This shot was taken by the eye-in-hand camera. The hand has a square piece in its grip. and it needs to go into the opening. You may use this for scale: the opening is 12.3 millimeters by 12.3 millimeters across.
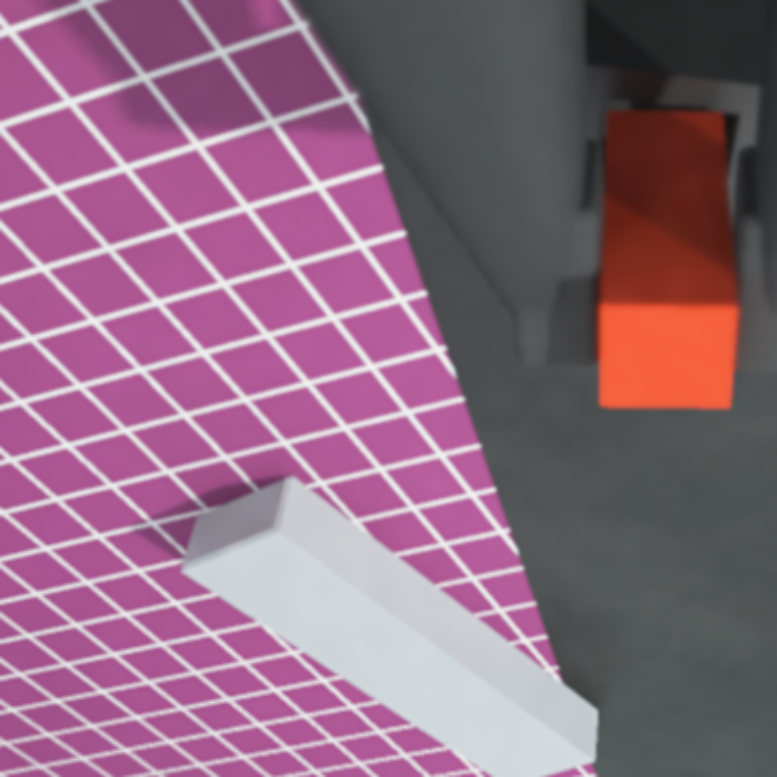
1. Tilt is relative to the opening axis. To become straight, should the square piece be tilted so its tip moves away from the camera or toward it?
It should be tilted so its tip moves toward the camera.
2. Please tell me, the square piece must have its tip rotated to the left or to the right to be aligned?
To the right.
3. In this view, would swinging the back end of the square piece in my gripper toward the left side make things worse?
No
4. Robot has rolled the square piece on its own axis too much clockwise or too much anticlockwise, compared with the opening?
anticlockwise
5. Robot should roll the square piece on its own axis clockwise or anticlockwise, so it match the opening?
clockwise
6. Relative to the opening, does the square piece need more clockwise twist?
Yes.
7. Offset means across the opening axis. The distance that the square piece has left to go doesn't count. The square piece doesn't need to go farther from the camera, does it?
Yes, it does.
